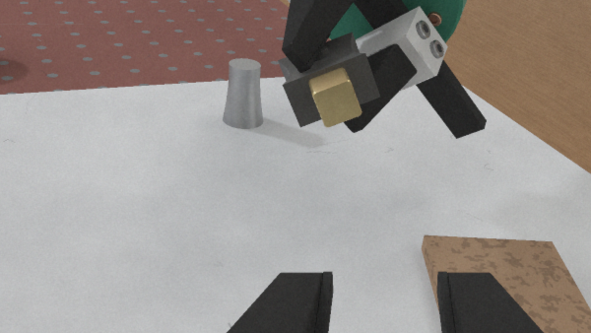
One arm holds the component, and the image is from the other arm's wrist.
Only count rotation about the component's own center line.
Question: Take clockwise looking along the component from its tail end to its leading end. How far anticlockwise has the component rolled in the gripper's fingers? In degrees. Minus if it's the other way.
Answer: +19
